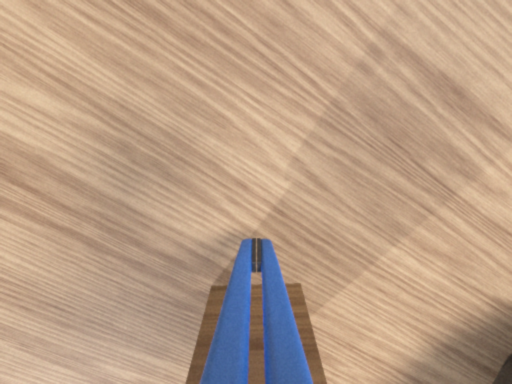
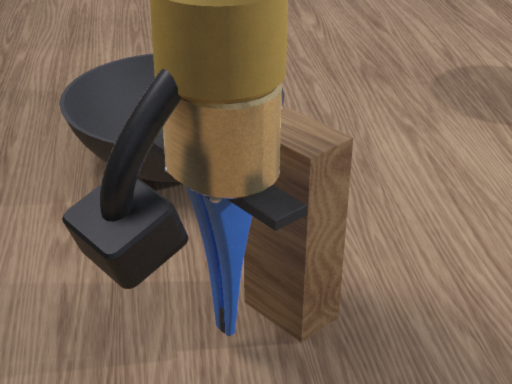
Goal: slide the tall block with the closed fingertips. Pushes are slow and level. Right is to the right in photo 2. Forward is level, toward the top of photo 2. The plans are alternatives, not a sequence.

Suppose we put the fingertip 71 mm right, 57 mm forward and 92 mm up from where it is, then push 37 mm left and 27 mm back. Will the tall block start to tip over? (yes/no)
yes

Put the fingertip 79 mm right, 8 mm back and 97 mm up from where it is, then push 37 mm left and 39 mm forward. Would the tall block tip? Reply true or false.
true

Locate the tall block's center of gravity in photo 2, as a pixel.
(294, 227)
